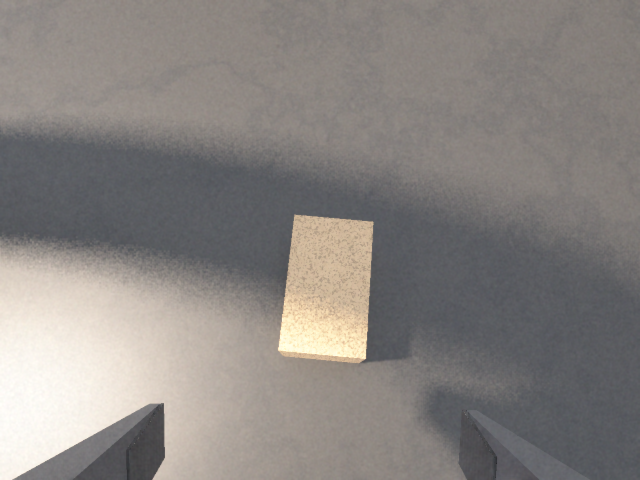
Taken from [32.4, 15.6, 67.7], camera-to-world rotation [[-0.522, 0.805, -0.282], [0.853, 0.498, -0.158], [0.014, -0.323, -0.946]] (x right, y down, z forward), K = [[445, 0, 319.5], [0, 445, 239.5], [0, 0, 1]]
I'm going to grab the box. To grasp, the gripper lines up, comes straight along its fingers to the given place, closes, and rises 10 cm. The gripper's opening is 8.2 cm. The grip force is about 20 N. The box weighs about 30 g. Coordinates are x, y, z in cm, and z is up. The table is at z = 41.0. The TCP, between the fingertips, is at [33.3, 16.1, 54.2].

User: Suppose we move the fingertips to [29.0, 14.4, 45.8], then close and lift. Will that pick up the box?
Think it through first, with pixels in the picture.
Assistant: Open fingertips: [244, 315] and [411, 319]
Their height above the table: 4.8 cm
Way in: clear.
Between the pads: nothing. They close 0.8 cm short of it.
Answer: No
